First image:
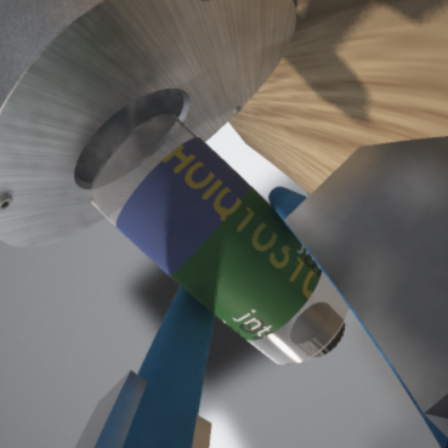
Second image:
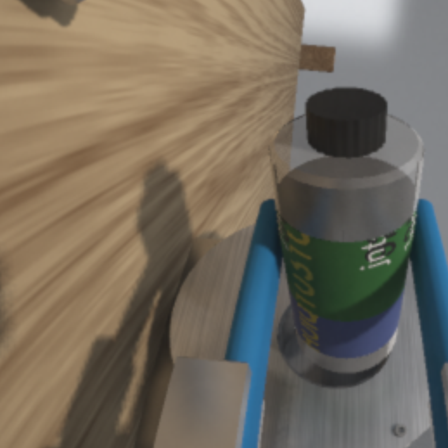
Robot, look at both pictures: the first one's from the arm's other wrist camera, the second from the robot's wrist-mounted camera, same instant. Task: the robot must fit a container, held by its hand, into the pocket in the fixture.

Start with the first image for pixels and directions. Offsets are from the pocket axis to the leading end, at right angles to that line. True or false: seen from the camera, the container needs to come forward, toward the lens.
True

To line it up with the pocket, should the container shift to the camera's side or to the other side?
the camera's side

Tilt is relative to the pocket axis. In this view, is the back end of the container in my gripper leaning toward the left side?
No

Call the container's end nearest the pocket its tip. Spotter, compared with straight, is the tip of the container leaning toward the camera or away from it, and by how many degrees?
Toward the camera, 3°

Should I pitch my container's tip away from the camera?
Yes.

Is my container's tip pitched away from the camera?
No.

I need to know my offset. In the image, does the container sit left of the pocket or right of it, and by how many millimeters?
Left of it, 5 mm

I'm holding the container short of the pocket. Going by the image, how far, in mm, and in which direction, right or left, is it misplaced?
5 mm, left
